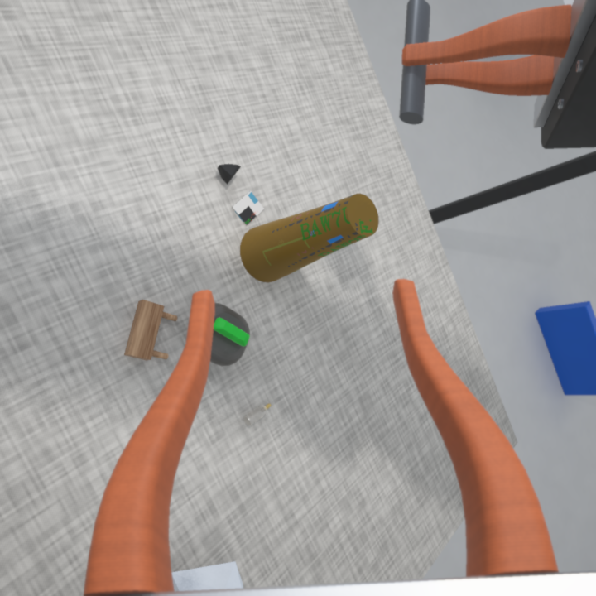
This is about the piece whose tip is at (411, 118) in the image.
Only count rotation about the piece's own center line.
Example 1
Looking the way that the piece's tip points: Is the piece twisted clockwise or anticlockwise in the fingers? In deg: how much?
Clockwise, 26°

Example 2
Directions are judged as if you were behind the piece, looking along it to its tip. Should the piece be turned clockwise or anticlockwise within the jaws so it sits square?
Anticlockwise

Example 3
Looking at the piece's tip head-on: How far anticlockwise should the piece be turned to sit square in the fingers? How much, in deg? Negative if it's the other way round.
-26

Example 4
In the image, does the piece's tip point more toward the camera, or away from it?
Toward

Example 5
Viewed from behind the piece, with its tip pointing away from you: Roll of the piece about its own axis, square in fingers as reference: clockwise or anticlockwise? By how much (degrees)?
Clockwise, 26°
